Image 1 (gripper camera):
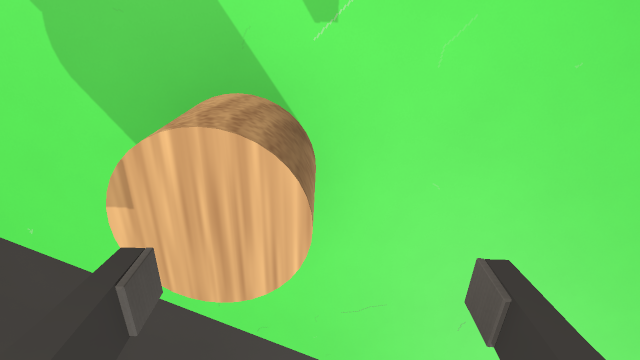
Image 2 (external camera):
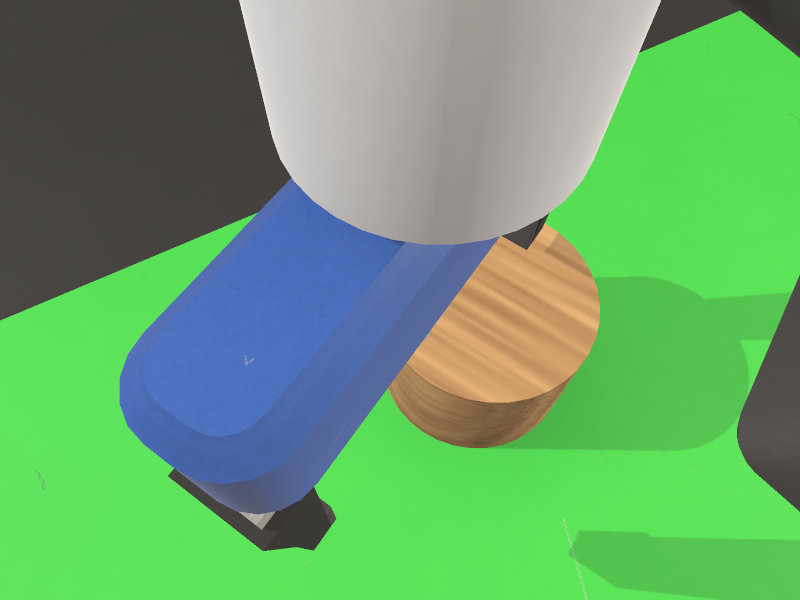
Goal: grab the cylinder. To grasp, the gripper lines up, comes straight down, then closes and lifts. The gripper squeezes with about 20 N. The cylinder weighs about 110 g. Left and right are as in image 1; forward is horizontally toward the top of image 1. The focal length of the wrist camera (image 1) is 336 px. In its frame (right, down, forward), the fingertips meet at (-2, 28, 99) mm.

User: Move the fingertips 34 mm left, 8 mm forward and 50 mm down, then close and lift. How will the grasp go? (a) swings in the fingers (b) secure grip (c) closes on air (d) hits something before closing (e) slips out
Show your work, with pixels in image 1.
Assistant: Open fingertips: (128, 176) and (345, 183)
Their height above the table: 19 mm
Way in: clear.
The fingers overlap it by 33 mm from their tips.
Width at the pads: 67 mm
Once gripped, the pads press on it head-on.
Weight: about 110 g
Center of mass: (230, 190), 2 mm horizontally from the middle of where it's gripped
The pads can hold that.
Answer: b

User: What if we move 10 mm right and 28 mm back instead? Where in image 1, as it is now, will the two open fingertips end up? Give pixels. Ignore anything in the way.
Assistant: (207, 339) and (484, 347)

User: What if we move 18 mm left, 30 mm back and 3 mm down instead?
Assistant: (128, 334) and (397, 342)
